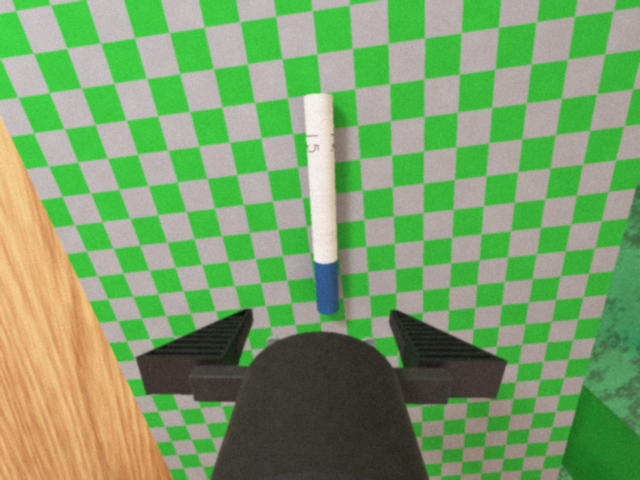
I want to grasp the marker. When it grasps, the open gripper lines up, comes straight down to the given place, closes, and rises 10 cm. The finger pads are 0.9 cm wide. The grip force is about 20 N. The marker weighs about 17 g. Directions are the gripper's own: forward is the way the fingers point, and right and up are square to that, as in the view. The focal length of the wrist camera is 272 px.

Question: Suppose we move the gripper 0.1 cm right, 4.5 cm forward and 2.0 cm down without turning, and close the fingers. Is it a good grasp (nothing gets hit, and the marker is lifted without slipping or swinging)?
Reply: Yes.

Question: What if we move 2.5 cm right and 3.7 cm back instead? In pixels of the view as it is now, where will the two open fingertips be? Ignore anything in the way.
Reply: (290, 368) and (469, 370)
